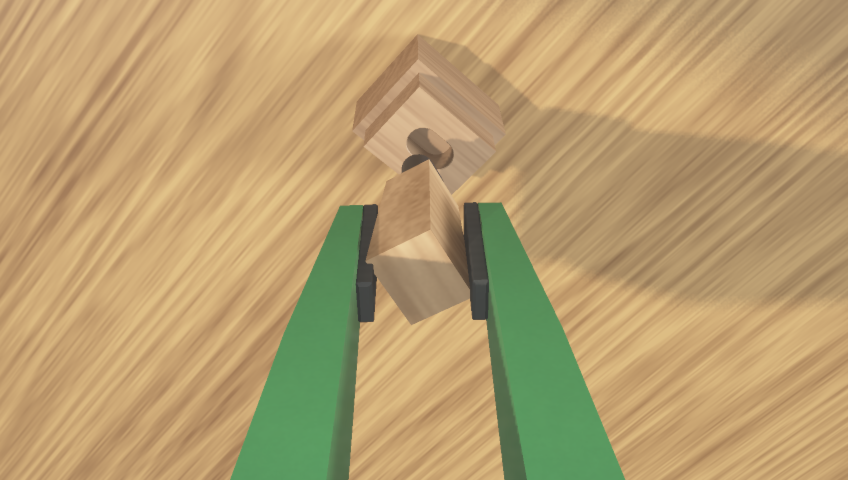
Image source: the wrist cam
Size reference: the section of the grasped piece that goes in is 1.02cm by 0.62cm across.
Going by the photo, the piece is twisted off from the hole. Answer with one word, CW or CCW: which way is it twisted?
CW

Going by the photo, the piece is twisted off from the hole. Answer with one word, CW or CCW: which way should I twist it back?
CCW

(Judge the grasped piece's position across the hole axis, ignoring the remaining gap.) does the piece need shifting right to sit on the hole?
yes

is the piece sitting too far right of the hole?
no

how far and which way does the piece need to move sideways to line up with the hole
1.6 mm right

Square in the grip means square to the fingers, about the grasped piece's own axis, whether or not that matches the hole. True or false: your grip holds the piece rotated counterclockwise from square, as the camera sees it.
True

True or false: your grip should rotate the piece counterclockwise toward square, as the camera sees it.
False

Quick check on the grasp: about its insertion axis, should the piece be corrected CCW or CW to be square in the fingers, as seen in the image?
CW
